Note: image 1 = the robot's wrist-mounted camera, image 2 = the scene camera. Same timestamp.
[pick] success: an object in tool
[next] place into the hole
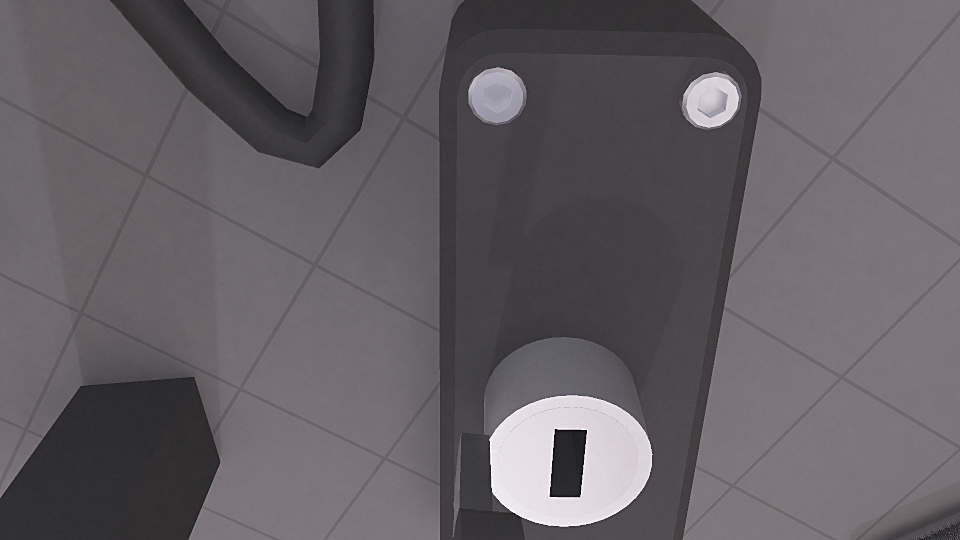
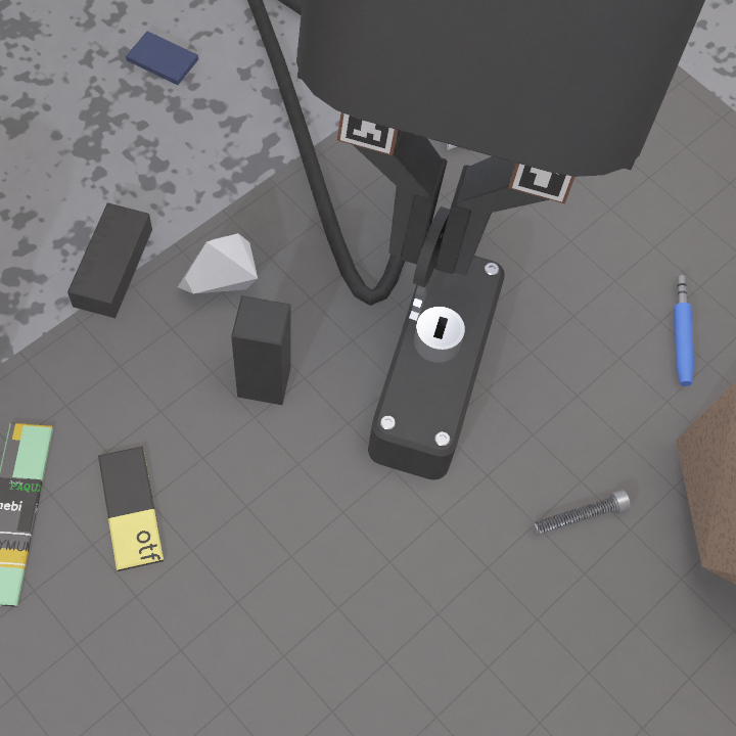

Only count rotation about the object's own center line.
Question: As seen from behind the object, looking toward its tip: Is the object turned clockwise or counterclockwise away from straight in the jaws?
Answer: clockwise
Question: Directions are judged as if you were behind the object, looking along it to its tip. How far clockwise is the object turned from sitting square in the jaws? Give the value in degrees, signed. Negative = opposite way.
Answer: +6
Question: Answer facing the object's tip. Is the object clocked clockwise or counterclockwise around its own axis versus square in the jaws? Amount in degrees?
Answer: counterclockwise, 6°
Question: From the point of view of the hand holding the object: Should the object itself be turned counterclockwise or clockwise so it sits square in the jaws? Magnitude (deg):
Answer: counterclockwise, 6°
